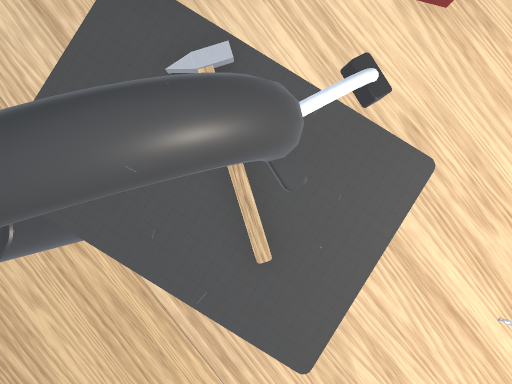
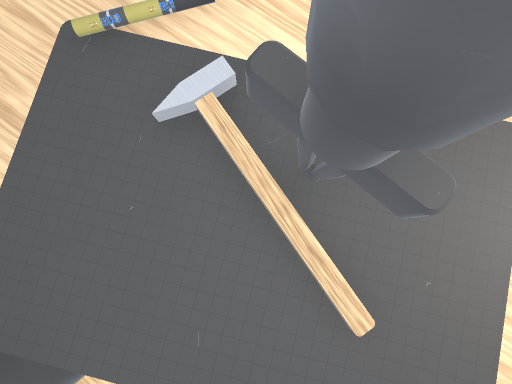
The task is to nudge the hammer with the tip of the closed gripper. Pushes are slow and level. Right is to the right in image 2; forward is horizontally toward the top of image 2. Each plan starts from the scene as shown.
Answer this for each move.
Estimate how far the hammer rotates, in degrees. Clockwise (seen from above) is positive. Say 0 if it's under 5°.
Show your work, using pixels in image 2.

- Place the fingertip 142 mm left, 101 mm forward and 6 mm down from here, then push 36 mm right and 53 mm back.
Center of mass: [213, 108]
Path: [159, 72] to [195, 124]
Looking along the push, its line passes 22 mm right of the center of mass.
Pushing on the right turns it counterclockwise.
Answer: -22

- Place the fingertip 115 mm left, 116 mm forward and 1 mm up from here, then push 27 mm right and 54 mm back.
Center of mass: [213, 108]
Path: [186, 53] to [212, 107]
The line of the push goes through the center of mass.
That leaves almost no lever to turn it.
Answer: 0
